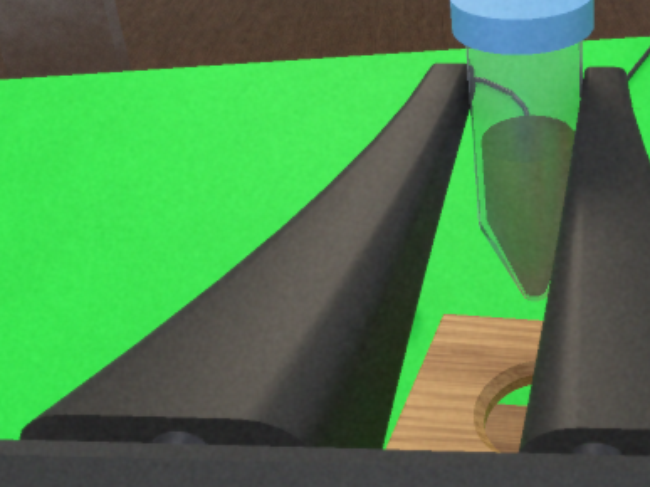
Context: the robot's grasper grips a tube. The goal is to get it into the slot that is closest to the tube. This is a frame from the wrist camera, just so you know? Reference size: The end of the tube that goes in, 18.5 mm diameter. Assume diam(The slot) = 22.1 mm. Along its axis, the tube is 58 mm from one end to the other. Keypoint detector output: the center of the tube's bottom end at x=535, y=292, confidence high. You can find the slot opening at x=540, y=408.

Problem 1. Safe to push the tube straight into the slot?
Yes. It's lined up and straight, so slide it straight in.
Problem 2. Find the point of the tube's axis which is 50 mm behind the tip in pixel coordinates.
x=524, y=41
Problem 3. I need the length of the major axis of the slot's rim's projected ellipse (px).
114 px
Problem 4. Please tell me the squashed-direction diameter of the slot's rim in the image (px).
87 px
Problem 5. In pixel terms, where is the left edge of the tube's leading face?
x=522, y=293
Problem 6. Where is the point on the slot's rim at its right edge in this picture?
x=597, y=402
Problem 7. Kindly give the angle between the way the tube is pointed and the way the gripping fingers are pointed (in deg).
99°
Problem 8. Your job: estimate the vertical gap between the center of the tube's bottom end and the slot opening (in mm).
28 mm
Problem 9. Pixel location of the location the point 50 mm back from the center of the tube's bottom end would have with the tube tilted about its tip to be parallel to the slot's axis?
x=524, y=41
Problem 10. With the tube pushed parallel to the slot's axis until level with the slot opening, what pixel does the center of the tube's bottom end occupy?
x=540, y=408
